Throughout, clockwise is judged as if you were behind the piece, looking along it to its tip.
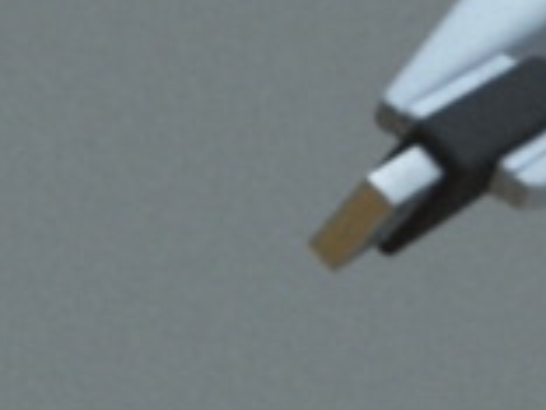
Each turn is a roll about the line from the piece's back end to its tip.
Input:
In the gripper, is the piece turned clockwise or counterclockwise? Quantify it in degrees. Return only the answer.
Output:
Counterclockwise, 19°
